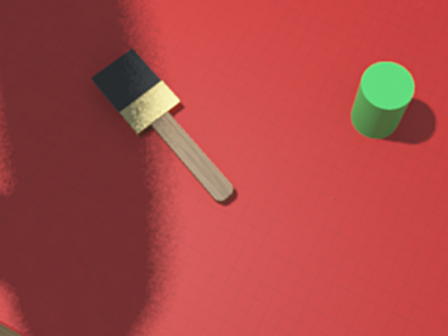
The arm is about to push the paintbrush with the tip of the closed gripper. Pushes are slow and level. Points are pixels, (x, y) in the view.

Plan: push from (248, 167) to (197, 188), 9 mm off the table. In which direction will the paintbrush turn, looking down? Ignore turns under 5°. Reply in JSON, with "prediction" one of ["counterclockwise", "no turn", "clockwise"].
{"prediction": "clockwise"}
